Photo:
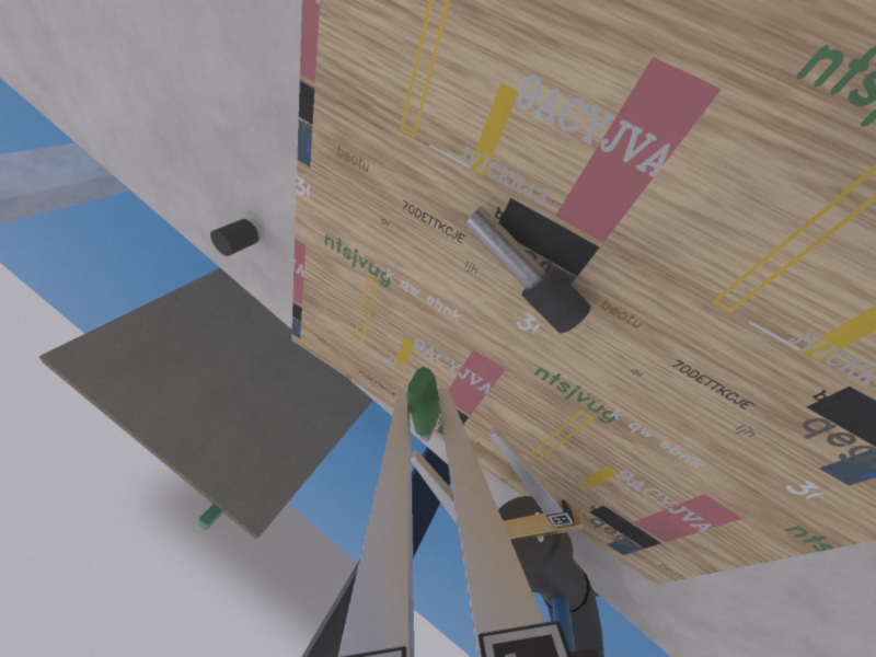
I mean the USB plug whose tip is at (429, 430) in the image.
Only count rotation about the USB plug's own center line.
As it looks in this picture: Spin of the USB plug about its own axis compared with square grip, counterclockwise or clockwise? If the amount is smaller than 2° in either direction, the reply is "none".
Clockwise
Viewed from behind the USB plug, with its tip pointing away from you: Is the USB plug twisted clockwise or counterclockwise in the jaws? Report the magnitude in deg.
32° clockwise
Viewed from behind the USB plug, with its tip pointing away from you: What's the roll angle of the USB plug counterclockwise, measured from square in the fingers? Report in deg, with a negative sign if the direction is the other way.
-32
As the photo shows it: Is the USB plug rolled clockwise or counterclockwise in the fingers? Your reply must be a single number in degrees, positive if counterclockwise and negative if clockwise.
-32
